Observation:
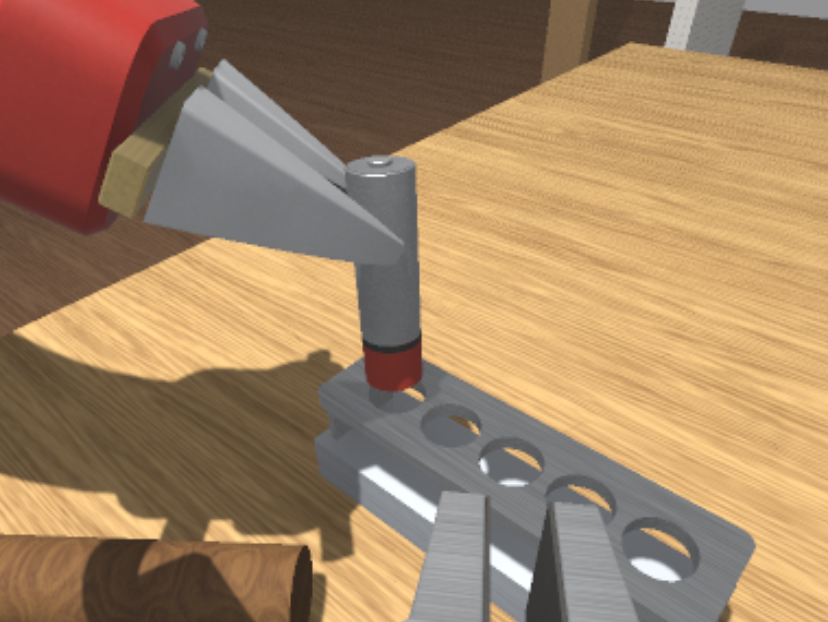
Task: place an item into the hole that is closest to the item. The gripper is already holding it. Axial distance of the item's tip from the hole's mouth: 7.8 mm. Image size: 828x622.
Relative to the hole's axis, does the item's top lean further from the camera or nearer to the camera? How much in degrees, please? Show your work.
If it were straight, the item would be seen about 50° from end-on
It's seen about 57° from end-on
Its top leans 57 - 50 = 7° further from the camera, so its tip points nearer to the camera
Answer: Further, 7 degrees
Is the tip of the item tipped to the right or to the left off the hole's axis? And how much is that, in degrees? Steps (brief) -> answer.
Tip at x=394, y=376
50 mm back along its center line: x=383, y=222
If it were straight, that would be at x=387, y=231
The difference has a component of 3.6 px to the left
At about 3.75 px/mm, that's 3.6 / 3.75 = 1.0 mm
Its top leans asin(1.0 / 50) = 1° that way, so its tip points to the right
Answer: Right, 1 degree
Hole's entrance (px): x=397, y=393
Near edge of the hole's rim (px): x=398, y=413
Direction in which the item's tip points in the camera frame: [0.05, 0.80, 0.60]
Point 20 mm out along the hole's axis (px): x=395, y=345
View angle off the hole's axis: 48 degrees
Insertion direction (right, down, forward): [0.03, 0.72, 0.70]
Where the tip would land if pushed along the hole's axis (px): x=394, y=394
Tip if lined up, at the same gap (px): x=396, y=375
